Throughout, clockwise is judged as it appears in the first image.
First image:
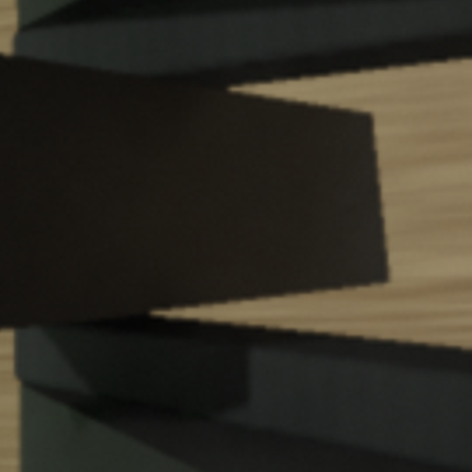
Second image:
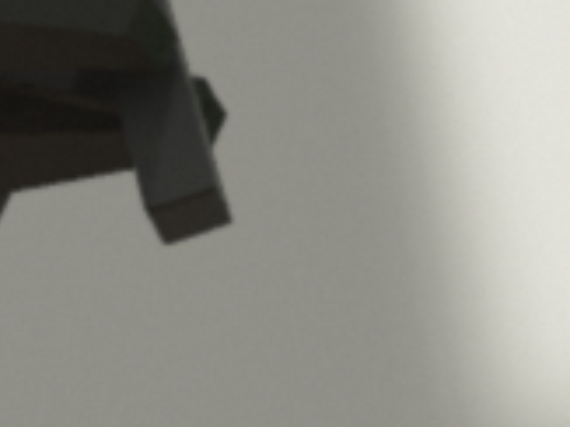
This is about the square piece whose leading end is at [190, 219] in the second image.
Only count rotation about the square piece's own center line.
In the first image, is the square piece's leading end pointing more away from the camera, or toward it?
Away
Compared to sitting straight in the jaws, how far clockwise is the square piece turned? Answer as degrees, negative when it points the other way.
-6
